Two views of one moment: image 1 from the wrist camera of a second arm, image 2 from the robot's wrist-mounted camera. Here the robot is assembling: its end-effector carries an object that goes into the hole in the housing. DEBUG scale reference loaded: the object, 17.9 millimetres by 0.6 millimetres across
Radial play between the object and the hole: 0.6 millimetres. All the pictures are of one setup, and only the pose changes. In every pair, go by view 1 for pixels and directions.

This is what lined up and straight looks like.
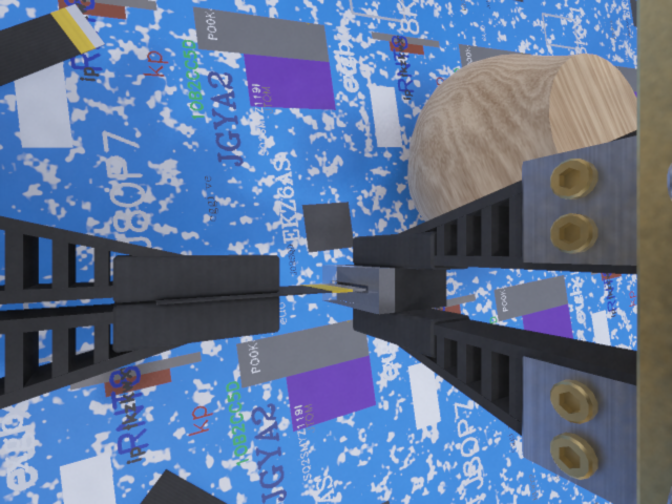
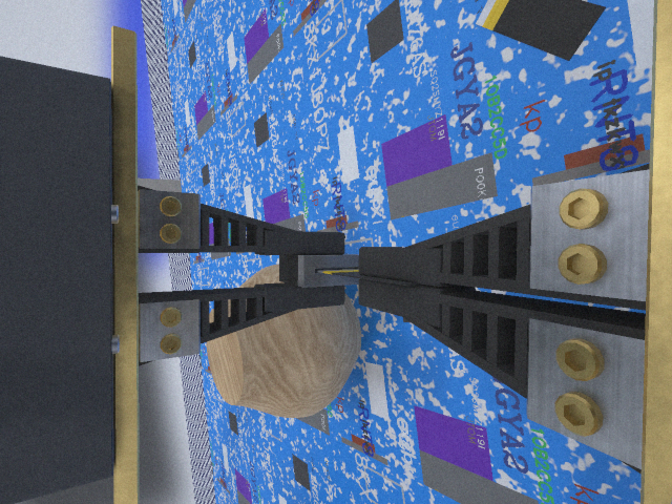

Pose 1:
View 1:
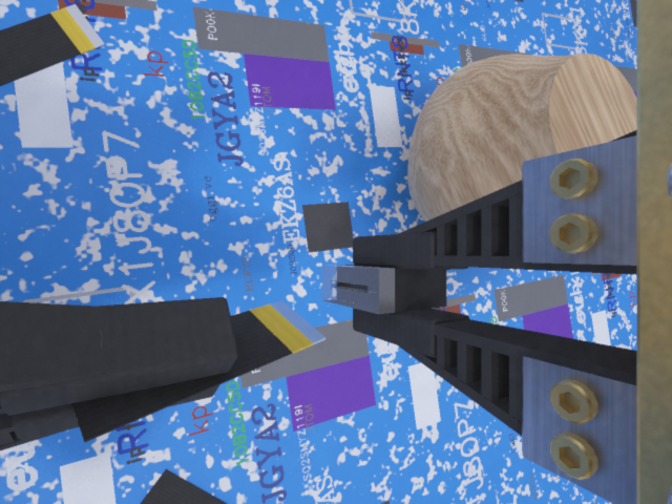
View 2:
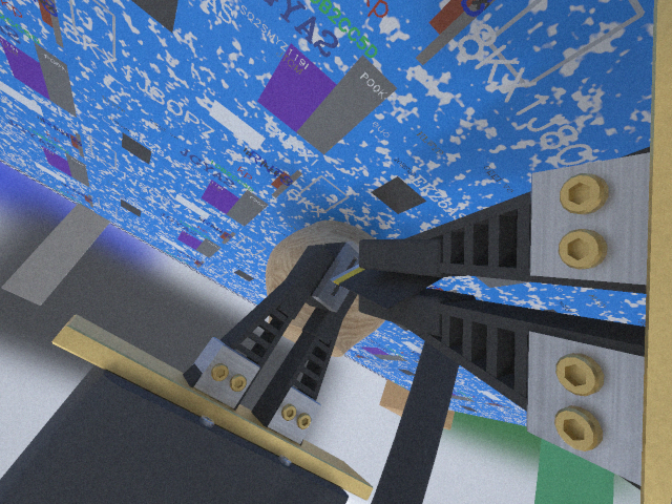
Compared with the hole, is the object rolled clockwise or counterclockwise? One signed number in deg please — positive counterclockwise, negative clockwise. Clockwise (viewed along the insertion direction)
-25.5

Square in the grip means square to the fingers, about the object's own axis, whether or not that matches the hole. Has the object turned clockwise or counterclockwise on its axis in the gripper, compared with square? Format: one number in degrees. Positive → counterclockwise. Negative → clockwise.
26.6

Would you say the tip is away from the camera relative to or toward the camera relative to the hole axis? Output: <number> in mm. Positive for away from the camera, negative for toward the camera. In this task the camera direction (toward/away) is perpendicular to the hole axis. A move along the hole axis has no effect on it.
-0.1
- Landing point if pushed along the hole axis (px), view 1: (349, 313)
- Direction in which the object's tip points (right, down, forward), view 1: [0.71, -0.14, 0.69]

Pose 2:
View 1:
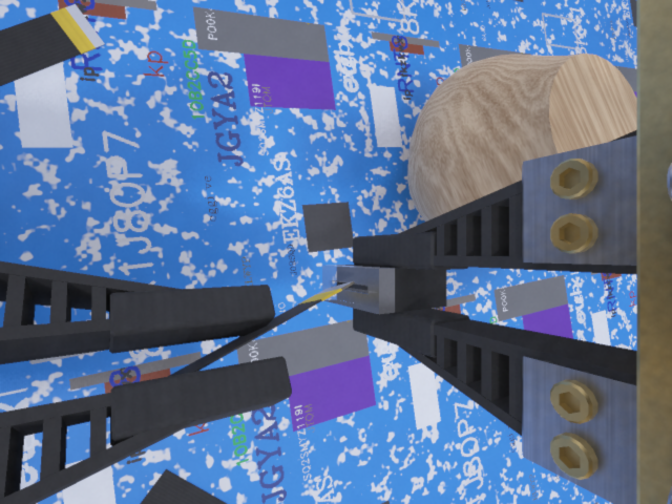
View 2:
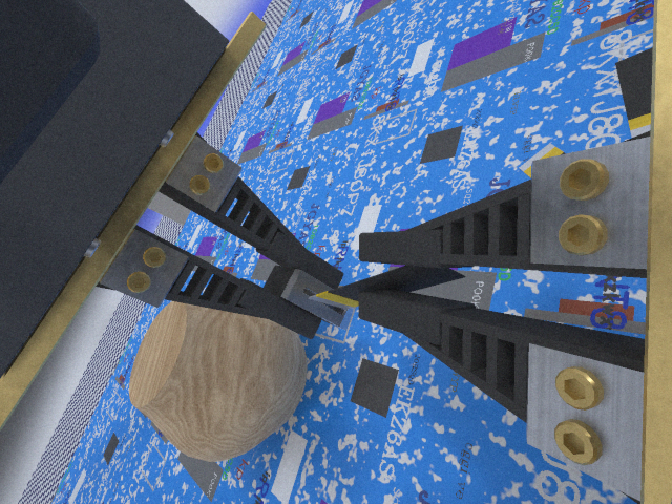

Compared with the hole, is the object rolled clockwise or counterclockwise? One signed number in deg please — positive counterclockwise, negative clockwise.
12.8

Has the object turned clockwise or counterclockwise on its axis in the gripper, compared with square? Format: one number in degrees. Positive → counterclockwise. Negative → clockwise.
-18.6

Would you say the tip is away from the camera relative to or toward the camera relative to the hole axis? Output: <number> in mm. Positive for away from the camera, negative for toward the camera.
-0.1
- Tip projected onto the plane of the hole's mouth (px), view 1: (347, 285)
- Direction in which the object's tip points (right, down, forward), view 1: [0.80, -0.40, 0.46]

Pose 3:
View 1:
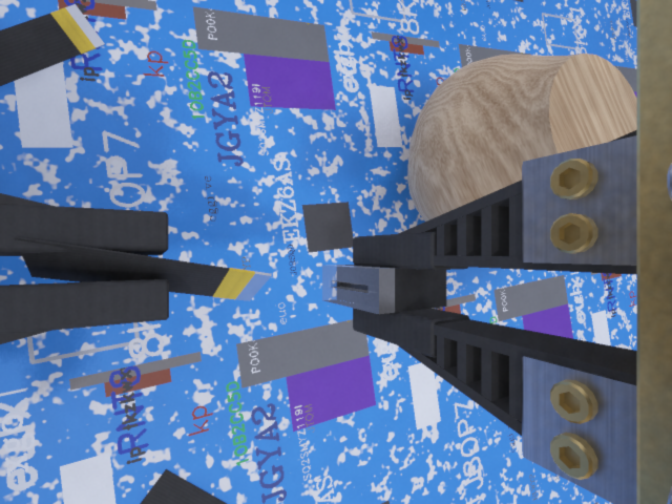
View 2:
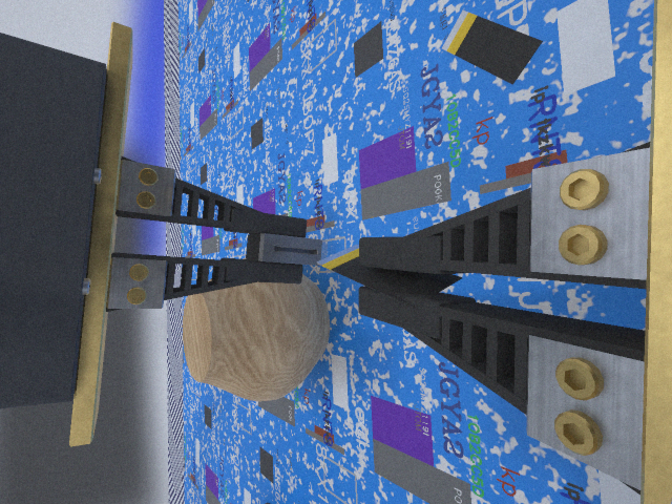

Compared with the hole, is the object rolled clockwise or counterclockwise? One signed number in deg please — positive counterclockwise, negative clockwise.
26.3

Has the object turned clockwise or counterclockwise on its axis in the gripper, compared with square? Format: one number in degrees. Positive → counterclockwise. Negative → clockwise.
21.4

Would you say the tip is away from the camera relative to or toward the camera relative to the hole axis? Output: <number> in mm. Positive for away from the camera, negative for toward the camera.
6.0
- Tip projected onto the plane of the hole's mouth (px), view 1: (335, 284)
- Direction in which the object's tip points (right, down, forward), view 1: [0.87, 0.17, 0.45]
